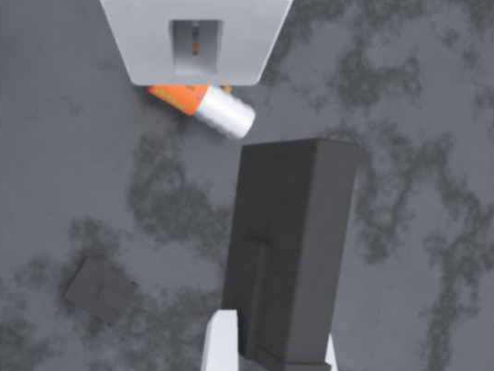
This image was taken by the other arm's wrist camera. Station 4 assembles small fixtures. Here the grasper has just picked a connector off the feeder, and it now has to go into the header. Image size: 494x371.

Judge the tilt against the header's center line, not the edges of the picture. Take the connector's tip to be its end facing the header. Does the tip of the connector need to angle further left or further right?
Further left
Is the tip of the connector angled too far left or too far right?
Too far right
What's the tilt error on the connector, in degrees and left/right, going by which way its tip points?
7° right
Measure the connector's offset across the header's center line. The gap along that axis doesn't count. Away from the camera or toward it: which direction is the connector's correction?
Toward the camera.
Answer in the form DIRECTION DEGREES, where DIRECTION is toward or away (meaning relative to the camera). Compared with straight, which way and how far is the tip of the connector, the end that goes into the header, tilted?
toward 3
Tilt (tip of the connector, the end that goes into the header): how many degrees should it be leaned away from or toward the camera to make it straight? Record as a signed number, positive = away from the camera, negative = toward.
3°
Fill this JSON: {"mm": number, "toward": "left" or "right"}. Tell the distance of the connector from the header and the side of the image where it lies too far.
{"mm": 12, "toward": "right"}
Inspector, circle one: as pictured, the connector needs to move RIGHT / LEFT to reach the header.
Left
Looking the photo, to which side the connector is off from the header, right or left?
Right
